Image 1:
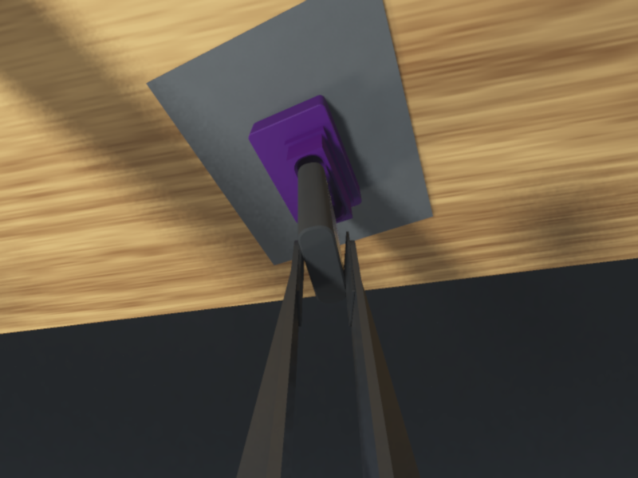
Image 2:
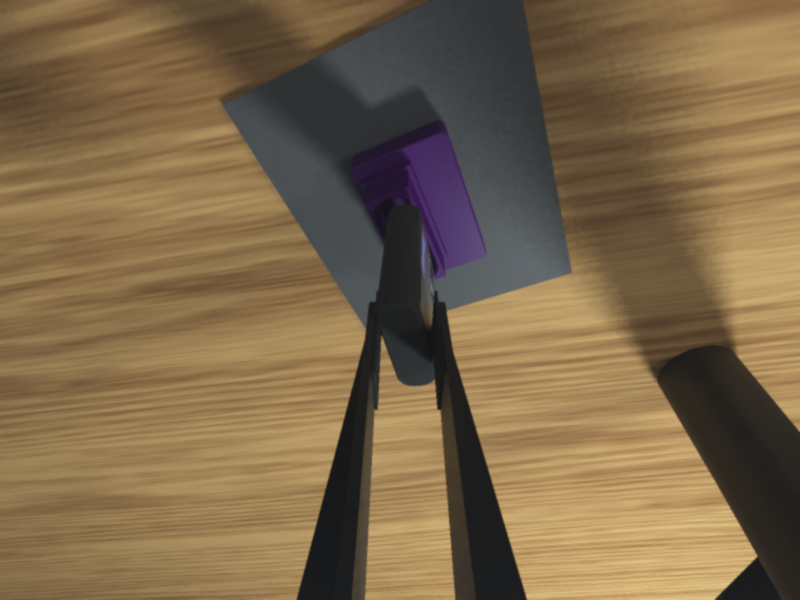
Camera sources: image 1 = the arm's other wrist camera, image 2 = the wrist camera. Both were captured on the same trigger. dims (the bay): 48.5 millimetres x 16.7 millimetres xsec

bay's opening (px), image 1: x=321, y=191
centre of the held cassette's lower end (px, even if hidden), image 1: x=317, y=197
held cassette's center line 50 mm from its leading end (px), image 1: x=322, y=247
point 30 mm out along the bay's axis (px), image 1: x=322, y=220
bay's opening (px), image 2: x=407, y=242
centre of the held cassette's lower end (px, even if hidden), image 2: x=412, y=246
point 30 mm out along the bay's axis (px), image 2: x=408, y=277
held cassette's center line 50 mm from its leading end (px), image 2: x=408, y=319
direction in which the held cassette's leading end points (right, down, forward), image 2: [0.05, -0.69, 0.72]
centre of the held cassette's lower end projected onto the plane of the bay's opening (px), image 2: x=412, y=240
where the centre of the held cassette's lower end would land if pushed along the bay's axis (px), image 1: x=317, y=193
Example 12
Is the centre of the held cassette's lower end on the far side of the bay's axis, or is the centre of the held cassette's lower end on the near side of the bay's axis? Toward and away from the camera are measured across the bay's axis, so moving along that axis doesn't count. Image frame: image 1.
far side
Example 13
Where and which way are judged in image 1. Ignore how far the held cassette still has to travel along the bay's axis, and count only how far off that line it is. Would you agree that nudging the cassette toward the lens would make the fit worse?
No
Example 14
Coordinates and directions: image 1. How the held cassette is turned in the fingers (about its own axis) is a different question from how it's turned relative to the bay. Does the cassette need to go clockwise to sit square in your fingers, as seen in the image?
Yes
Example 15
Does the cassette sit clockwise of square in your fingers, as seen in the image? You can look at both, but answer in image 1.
No
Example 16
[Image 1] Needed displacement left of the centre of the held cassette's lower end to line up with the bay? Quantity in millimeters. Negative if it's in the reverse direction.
-2
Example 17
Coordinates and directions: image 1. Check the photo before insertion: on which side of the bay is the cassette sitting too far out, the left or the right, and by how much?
The left, 2 mm
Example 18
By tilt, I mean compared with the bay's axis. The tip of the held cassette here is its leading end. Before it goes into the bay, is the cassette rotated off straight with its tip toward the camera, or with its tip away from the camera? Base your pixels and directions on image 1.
It's rotated with its tip away from the camera.
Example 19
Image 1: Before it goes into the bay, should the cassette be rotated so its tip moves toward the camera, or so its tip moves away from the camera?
It should be rotated so its tip moves toward the camera.
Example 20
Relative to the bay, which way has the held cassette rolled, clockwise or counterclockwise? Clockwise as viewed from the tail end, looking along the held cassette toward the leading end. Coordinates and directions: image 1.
clockwise
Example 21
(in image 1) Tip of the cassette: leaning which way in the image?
Left
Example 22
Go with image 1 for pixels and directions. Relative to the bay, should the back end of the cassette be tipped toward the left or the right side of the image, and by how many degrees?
Toward the left side, 2.8 degrees
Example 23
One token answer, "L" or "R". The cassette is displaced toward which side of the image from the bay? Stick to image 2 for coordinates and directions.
R
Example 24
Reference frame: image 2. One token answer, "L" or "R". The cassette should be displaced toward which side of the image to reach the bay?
L
